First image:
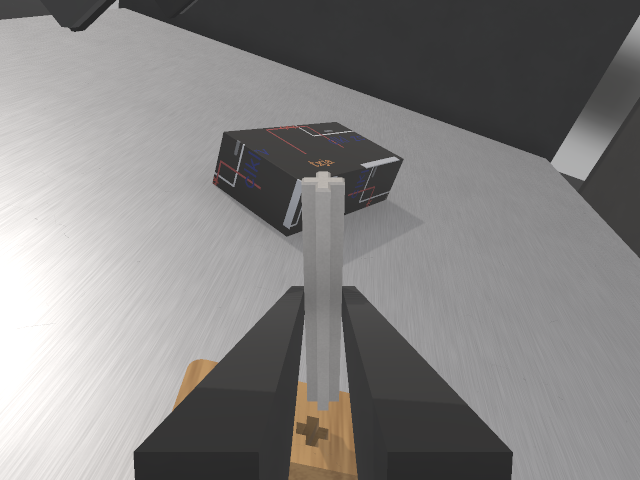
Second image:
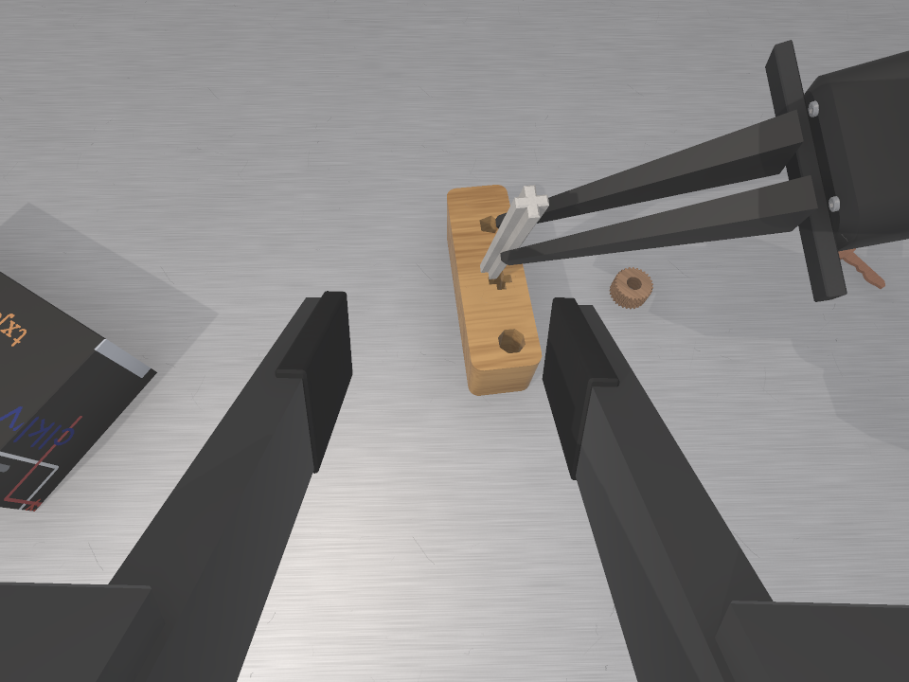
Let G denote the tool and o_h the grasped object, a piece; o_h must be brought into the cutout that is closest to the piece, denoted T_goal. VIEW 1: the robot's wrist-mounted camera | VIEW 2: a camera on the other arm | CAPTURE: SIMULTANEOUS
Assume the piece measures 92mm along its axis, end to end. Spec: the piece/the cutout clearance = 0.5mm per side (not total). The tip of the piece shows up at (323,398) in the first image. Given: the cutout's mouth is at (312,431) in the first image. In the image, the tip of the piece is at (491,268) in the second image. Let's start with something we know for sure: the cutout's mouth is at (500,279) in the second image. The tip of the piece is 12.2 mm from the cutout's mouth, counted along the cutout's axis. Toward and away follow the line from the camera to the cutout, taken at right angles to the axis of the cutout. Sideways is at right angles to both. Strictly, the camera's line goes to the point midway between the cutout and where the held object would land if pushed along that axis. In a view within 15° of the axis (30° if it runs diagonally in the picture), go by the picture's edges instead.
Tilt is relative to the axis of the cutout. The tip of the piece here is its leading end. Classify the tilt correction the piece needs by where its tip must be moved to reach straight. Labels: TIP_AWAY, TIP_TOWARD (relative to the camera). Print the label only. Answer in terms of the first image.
TIP_TOWARD

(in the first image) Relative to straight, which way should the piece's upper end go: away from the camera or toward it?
Its upper end should go away from the camera.

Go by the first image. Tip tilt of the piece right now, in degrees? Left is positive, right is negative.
-16°

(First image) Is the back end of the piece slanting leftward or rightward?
It slants leftward.

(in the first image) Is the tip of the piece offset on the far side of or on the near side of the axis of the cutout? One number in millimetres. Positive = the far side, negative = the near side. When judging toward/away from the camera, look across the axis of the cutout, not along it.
5.7
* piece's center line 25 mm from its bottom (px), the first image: (323,351)
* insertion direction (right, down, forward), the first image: [-0.31, 0.82, 0.48]
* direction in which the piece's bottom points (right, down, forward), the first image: [0.00, 0.85, 0.53]
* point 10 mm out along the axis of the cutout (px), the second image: (501,269)
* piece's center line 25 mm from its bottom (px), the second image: (499,255)
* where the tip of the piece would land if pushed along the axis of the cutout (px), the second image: (489,280)
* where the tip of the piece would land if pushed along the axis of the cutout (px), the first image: (313,418)

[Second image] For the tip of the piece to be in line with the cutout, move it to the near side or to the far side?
far side
